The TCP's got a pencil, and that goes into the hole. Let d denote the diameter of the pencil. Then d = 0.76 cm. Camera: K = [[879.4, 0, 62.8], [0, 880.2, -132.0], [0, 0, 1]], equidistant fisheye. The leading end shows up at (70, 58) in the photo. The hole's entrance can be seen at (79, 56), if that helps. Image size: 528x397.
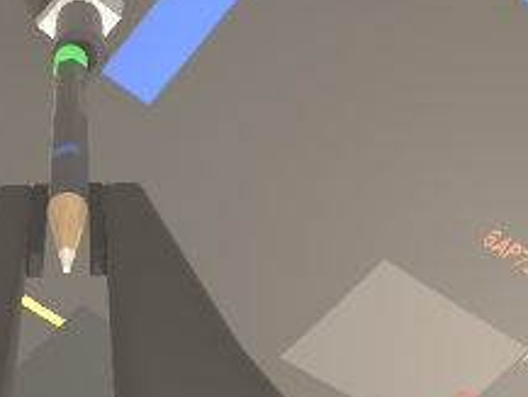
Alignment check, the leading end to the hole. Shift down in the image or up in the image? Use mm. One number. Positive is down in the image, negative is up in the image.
0
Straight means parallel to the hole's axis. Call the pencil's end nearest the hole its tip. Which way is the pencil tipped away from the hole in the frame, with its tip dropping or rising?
rising
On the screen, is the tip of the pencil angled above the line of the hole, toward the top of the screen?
Yes
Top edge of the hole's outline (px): (79, 40)
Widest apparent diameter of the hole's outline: 34 px
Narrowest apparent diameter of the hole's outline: 32 px
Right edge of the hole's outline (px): (96, 56)
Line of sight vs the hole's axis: 14.2°
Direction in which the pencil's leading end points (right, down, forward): [0.01, -0.13, 0.99]
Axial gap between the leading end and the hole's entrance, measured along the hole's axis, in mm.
Hard to tell when looking along the axis: roughly 0 to 13 mm. A side view would settle it.
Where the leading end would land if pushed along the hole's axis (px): (70, 56)
